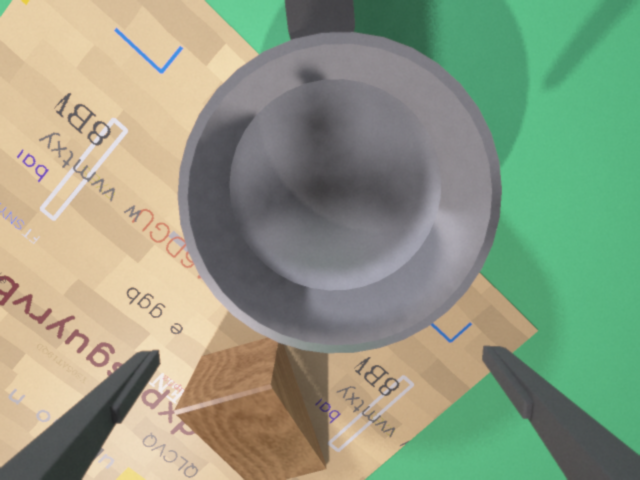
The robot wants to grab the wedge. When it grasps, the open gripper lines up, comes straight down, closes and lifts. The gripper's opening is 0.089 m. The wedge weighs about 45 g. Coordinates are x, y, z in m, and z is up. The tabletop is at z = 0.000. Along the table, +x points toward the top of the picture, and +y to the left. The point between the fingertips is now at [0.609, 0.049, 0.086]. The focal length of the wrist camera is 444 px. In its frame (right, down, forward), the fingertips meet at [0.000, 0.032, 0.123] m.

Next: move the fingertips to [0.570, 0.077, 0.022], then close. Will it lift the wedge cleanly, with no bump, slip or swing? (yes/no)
no

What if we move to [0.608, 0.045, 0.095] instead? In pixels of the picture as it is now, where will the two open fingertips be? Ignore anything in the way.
[163, 376] and [506, 372]

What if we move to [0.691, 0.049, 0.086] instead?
[129, 36] and [513, 32]

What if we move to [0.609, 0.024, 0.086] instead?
[247, 356] and [568, 352]
